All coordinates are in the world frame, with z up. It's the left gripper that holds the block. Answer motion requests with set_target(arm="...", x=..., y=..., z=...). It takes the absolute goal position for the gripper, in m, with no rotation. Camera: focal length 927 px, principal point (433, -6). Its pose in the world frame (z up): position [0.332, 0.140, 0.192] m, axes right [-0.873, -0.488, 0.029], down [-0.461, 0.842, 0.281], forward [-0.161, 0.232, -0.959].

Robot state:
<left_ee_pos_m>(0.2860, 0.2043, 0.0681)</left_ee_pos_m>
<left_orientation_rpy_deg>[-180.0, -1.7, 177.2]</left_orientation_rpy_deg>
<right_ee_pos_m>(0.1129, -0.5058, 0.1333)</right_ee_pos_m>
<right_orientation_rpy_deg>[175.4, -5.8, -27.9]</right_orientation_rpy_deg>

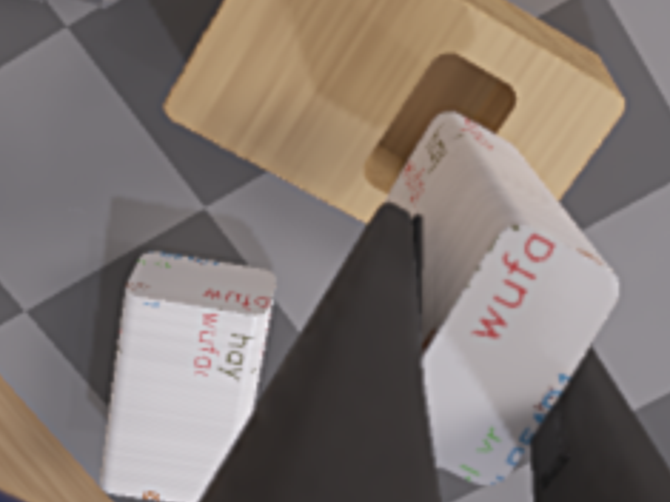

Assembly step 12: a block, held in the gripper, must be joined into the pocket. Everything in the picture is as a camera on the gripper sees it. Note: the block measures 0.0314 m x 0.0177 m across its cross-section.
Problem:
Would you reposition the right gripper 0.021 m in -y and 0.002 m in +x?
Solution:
set_target(arm="right", x=0.1149, y=-0.5268, z=0.1333)
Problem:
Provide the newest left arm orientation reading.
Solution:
[-180.0, -1.7, 177.2]
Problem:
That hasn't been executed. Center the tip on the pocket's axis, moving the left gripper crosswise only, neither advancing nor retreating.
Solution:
set_target(arm="left", x=0.2868, y=0.2012, z=0.0681)
